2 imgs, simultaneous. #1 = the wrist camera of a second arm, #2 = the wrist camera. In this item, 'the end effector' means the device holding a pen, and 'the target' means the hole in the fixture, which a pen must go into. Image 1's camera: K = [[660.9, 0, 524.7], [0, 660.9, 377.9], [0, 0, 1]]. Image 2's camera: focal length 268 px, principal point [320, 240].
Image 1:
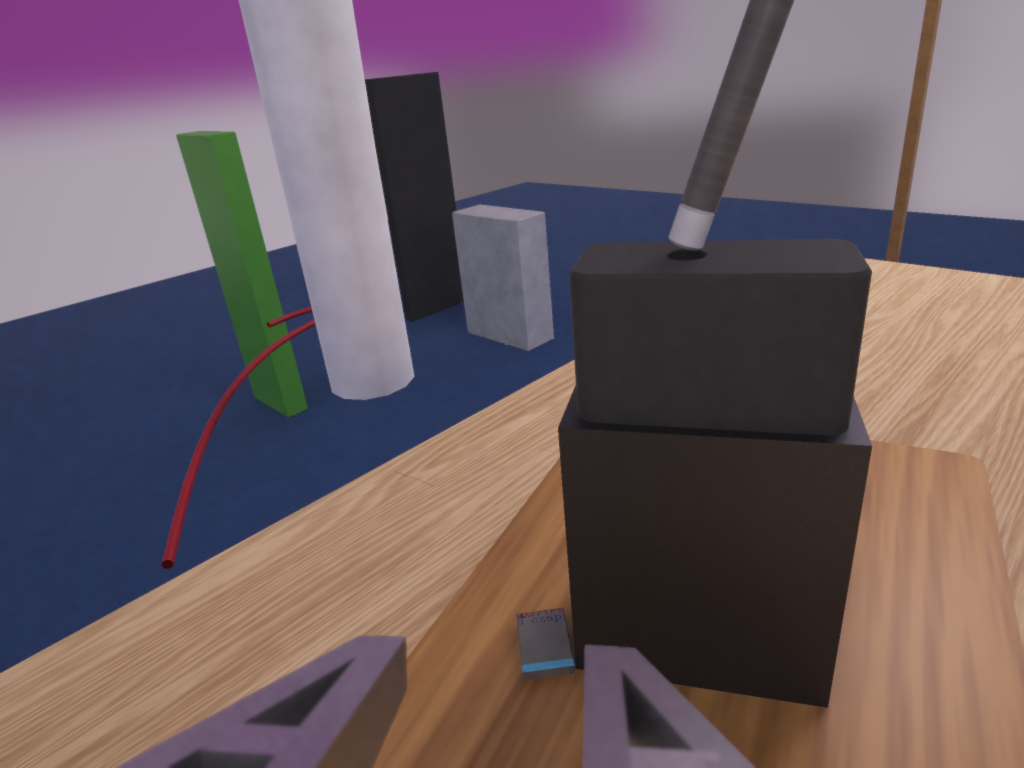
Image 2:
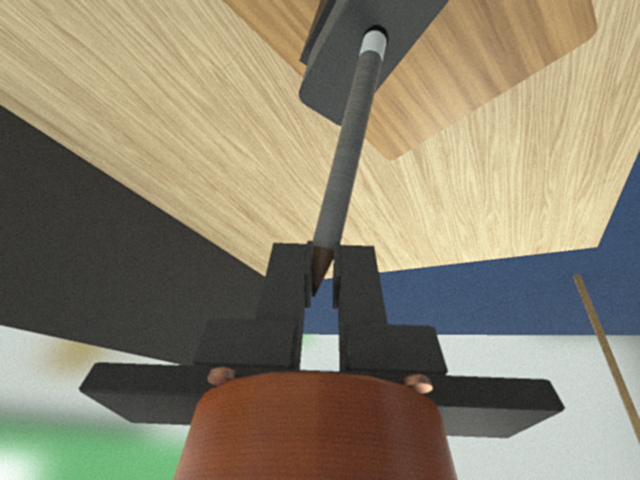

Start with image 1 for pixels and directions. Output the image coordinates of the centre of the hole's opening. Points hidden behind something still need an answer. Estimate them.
[686, 254]
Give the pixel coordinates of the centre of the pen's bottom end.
[684, 245]
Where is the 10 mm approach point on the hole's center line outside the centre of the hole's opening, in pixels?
[686, 220]
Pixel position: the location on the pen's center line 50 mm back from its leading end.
[751, 58]
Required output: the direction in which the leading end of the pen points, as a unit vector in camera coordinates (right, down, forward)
[-0.23, 0.86, 0.45]
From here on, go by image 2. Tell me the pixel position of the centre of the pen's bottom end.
[374, 40]
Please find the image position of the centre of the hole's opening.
[375, 39]
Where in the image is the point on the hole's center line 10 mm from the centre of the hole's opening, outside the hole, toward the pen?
[374, 50]
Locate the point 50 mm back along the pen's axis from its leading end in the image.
[351, 136]
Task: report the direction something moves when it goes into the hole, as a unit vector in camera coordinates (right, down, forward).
[0.13, -0.84, 0.52]
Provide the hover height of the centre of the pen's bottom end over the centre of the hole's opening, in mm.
3.0 mm
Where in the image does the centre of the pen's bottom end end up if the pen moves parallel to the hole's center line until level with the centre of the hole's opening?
[375, 38]
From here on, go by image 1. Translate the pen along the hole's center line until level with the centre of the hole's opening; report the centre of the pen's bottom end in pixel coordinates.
[684, 255]
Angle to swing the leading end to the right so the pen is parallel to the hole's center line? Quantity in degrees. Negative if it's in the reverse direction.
18
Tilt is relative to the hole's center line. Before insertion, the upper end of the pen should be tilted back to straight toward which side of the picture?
Left
